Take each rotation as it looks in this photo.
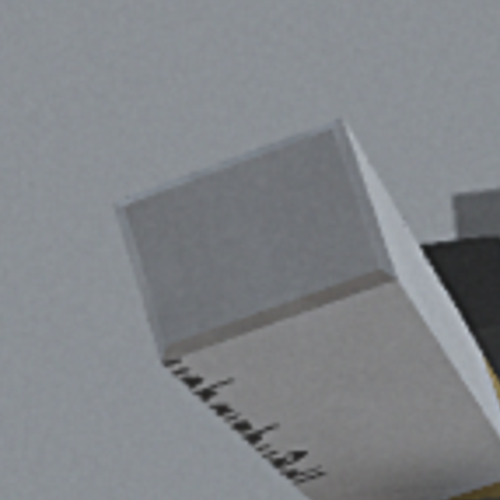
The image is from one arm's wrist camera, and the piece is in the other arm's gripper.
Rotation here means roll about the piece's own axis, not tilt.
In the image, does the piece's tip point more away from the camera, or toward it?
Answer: toward
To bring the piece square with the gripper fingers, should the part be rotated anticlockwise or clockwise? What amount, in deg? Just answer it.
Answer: clockwise, 14 degrees
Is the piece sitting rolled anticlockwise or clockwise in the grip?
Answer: anticlockwise
